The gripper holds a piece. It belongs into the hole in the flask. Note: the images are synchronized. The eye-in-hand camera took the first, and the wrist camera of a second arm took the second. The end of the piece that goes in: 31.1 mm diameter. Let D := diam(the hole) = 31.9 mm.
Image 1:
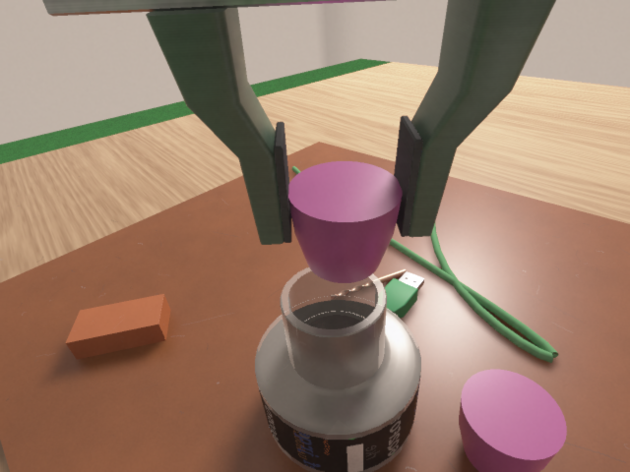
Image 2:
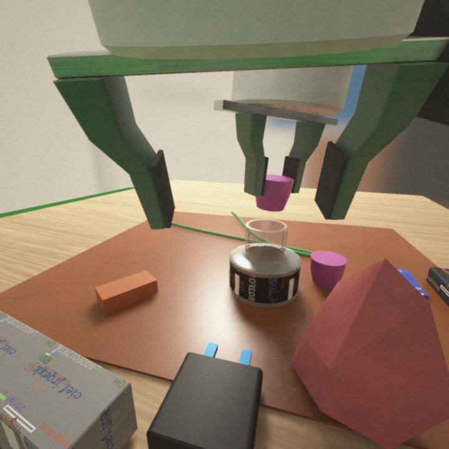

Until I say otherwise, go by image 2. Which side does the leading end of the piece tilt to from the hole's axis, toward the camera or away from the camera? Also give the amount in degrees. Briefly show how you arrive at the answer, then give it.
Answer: If it were straight, the piece would be seen about 76° from end-on
It's seen about 74° from end-on
Its top leans 76 - 74 = 2° toward the camera, so its leading end points away from the camera
Answer: Away, 2°
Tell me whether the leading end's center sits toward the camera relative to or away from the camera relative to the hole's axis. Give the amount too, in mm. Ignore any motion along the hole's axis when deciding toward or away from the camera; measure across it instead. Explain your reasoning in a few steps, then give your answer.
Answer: Image 2: leading end at (269, 207), hole at (266, 224)
Image 1: leading end at (343, 256), hole at (332, 294)
Let g be the gap along the axis, d the offset away from image 2's camera, and s the offset to the right in image 2
s ≈ 2.3 mm
In image 2 it looks 15.9 mm out along the axis: 0.95 g + 0.31 d = 15.9
In image 1 it looks 4.3 mm across the axis (right is positive): 0.64 d + 0.77 s = 4.3
Solving: g = 15.4 mm, d = 4.0 mm
Answer: Away, 4.0 mm
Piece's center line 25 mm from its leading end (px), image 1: (344, 193)
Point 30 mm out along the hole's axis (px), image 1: (327, 223)
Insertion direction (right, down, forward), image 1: [0.08, 0.82, 0.56]
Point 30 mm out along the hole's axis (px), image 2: (268, 191)
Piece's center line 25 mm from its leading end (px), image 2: (274, 179)
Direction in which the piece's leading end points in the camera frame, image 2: [-0.08, 0.93, 0.35]
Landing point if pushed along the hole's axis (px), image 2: (269, 223)
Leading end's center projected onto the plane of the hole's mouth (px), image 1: (344, 290)
